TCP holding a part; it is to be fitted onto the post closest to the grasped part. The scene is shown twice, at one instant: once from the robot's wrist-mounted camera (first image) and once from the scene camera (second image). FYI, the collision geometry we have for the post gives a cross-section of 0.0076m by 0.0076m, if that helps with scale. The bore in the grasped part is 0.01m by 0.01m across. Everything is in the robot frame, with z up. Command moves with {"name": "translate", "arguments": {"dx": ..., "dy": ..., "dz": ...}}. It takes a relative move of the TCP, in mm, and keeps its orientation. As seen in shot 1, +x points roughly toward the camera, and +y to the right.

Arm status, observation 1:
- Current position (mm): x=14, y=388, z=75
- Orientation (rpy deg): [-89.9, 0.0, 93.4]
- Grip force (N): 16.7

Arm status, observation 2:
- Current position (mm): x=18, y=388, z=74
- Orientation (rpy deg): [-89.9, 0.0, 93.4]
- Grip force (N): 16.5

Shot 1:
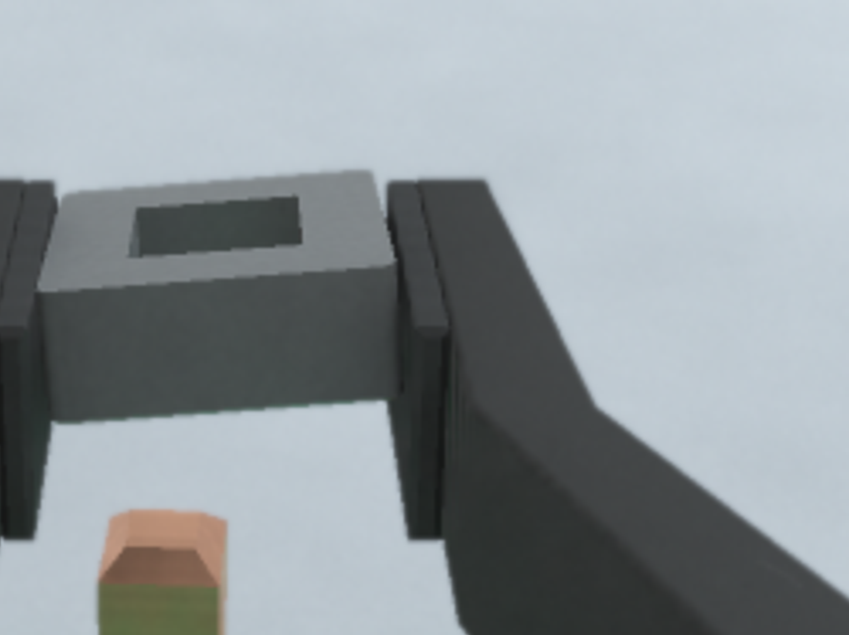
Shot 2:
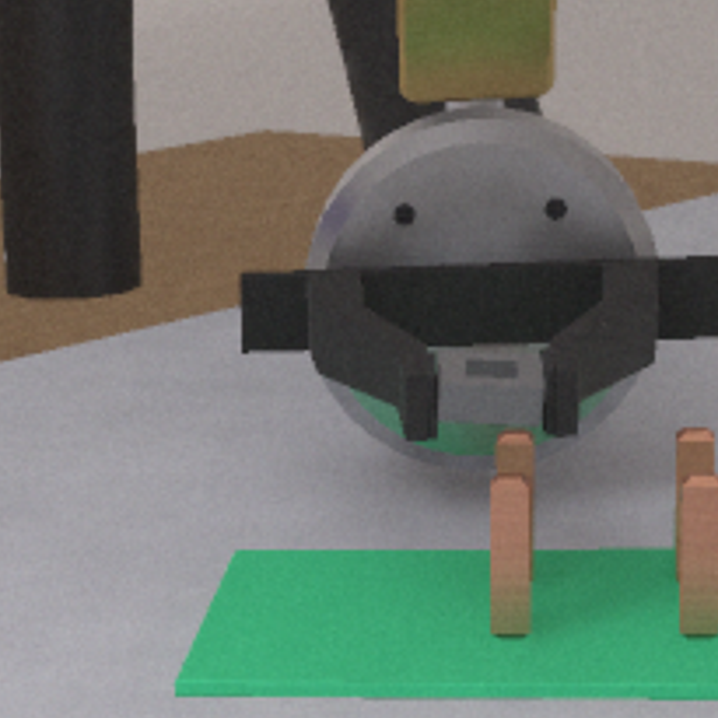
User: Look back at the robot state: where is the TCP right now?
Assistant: x=18, y=388, z=74
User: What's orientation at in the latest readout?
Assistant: [-89.9, 0.0, 93.4]
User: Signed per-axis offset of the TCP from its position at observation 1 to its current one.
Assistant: x=4, y=0, z=-1
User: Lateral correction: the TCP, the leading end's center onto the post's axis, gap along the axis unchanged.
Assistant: {"name": "translate", "arguments": {"dx": -2, "dy": -4, "dz": 0}}
